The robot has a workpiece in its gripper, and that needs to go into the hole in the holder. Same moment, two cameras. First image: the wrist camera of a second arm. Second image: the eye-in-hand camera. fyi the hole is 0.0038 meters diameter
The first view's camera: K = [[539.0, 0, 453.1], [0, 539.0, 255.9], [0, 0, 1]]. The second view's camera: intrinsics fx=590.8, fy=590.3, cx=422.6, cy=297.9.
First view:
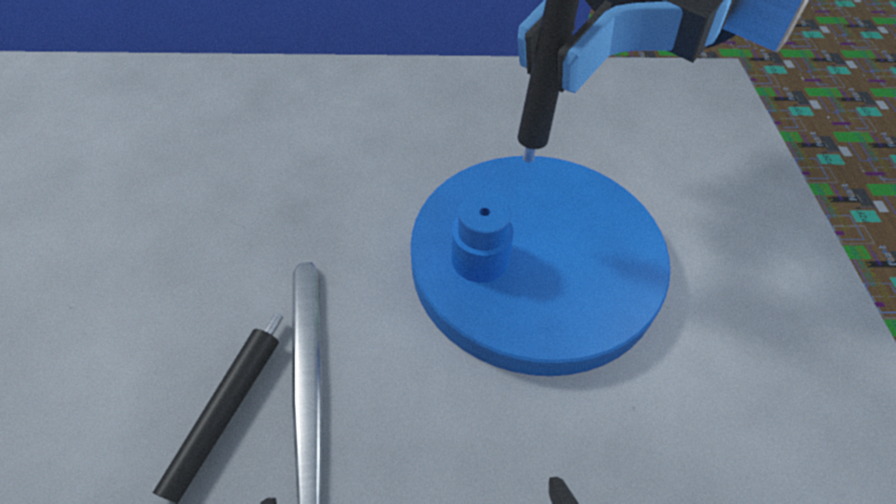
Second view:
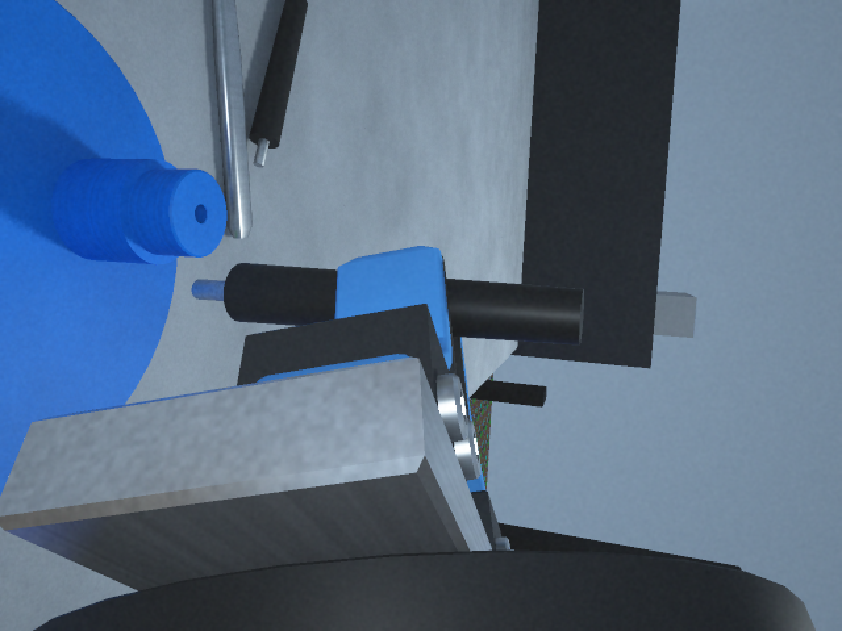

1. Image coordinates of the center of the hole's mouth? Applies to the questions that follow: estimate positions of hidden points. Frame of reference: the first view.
(484, 211)
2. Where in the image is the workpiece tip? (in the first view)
(528, 159)
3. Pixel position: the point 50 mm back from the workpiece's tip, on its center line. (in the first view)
(558, 19)
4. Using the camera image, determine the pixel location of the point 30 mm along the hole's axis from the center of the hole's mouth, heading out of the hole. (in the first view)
(491, 144)
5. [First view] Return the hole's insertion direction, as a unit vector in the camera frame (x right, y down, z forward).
[-0.02, 0.59, 0.80]
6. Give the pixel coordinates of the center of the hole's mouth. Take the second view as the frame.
(201, 213)
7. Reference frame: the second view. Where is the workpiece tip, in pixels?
(198, 289)
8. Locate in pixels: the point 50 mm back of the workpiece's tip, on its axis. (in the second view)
(473, 309)
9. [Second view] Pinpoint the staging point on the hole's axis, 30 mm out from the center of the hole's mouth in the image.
(335, 218)
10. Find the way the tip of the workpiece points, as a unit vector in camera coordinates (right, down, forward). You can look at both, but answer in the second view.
[-0.95, -0.07, 0.31]
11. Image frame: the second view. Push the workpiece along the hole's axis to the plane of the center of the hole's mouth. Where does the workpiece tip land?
(147, 285)
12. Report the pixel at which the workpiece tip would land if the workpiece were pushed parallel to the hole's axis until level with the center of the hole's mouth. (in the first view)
(524, 182)
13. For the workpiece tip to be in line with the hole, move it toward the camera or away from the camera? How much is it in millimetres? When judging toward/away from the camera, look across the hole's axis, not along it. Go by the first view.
Toward, 16.2 mm
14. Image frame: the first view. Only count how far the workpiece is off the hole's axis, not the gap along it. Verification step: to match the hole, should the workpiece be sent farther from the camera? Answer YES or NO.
NO
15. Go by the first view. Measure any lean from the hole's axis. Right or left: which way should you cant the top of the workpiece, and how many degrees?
Left, 2 degrees
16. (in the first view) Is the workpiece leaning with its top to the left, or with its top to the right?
Top to the right
